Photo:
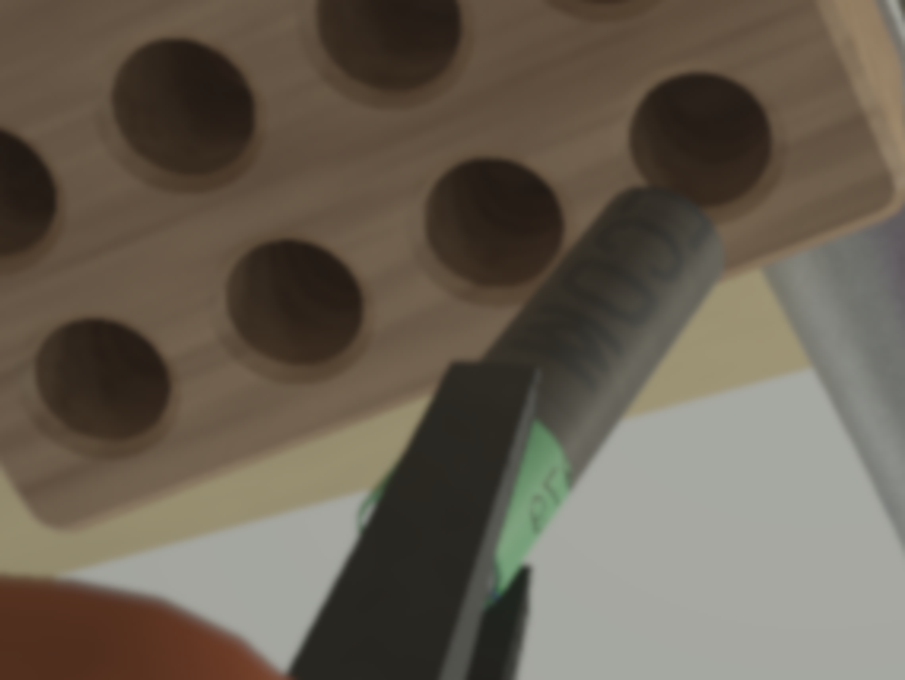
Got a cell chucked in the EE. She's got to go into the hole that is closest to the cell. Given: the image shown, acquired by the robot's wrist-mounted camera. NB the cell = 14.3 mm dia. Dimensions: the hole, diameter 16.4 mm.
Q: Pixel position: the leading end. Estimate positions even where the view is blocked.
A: [664, 241]
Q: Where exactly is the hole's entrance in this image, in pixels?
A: [699, 145]
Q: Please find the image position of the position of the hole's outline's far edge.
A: [685, 211]
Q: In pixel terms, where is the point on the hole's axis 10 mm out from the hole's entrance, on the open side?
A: [693, 176]
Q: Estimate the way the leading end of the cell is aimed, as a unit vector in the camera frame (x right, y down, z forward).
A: [0.35, -0.54, 0.76]
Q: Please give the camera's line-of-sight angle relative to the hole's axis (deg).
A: 20°
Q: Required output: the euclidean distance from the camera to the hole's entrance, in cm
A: 22.3 cm
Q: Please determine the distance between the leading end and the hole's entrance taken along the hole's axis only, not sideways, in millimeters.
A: 16.8 mm
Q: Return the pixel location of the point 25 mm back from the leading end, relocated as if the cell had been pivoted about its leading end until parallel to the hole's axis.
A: [641, 341]
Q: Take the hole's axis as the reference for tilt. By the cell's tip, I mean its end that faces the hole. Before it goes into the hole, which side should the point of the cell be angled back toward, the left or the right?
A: It should be angled back toward the left.
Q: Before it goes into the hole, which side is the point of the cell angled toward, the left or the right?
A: It's angled toward the right.
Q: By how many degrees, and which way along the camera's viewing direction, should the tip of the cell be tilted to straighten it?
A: 17° away from the camera
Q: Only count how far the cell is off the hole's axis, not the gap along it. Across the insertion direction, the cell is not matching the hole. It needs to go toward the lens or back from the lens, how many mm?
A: Toward the lens, 5.3 mm.
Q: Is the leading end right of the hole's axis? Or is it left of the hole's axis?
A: Left
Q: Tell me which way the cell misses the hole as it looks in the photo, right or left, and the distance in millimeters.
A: Left, 1.5 millimeters
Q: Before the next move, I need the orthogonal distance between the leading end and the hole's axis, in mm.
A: 5.5 mm
